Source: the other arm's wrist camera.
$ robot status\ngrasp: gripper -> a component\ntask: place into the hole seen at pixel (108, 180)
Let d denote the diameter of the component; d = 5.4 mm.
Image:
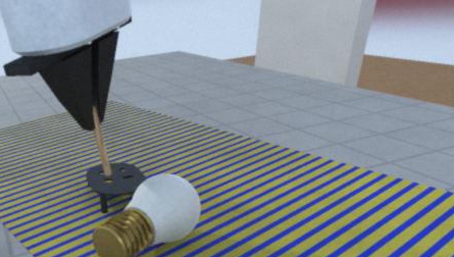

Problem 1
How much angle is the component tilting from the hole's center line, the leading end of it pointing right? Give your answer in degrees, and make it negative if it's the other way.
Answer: 9
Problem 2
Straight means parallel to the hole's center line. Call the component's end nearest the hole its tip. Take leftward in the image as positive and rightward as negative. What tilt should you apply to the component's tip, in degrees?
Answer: 9°
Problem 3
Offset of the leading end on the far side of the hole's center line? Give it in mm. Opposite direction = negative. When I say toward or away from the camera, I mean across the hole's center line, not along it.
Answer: -7
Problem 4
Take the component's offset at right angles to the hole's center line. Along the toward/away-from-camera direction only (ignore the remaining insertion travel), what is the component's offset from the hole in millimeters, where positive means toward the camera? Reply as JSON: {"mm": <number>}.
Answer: {"mm": 7}
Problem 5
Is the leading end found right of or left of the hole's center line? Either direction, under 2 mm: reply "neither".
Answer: neither
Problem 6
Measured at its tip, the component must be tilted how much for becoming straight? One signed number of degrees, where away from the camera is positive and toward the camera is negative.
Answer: -5°
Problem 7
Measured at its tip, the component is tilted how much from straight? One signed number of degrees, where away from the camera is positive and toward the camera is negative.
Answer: +5°
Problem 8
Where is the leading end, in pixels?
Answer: [108, 173]
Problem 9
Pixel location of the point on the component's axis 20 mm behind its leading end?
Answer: [102, 149]
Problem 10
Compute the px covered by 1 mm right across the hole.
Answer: 1.3
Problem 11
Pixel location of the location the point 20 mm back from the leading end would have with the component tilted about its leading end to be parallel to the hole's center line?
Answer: [106, 148]
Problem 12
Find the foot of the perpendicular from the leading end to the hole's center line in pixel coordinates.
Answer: [107, 170]
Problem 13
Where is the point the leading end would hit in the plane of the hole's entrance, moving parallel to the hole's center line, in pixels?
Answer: [109, 184]
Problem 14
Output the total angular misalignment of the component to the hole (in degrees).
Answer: 10
